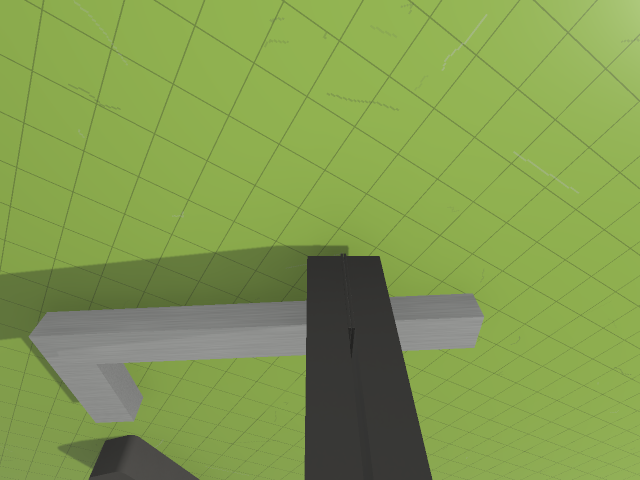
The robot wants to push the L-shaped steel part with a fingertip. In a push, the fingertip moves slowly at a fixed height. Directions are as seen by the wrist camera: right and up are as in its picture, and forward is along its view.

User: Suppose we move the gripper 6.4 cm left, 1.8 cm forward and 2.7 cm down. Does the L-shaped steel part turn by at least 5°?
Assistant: No.
